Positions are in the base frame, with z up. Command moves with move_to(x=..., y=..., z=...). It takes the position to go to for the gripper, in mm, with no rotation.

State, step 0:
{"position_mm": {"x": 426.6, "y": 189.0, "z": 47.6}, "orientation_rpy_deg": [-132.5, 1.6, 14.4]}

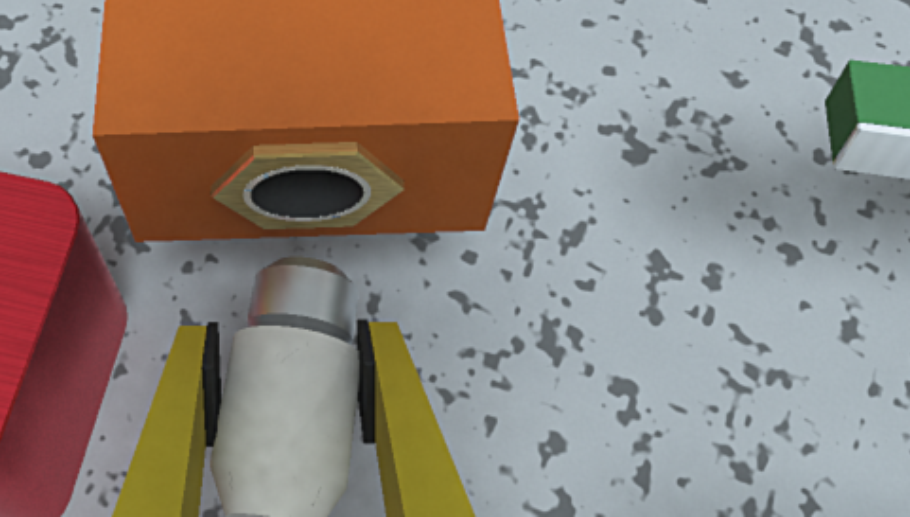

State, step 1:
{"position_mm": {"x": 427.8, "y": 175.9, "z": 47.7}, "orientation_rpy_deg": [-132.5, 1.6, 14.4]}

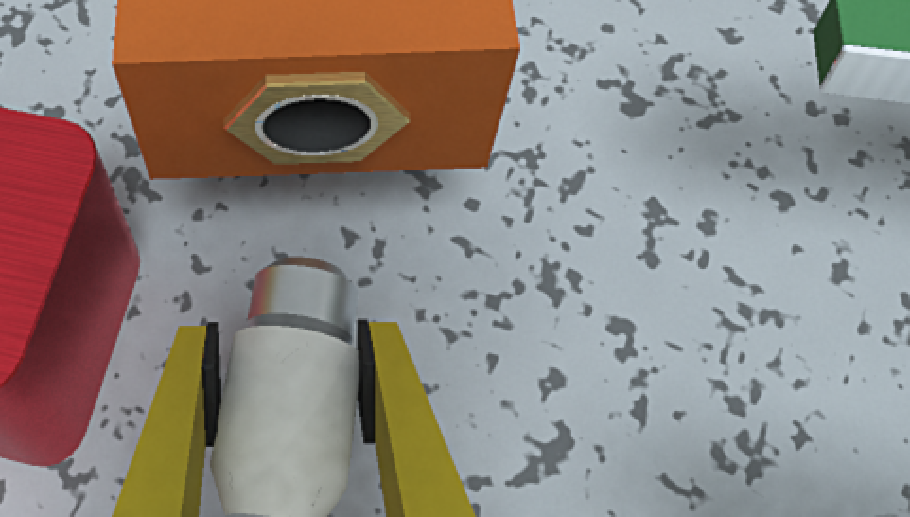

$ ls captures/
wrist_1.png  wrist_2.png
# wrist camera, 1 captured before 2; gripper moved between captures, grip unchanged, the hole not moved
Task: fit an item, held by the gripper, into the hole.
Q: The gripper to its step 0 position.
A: move_to(x=426.6, y=189.0, z=47.6)
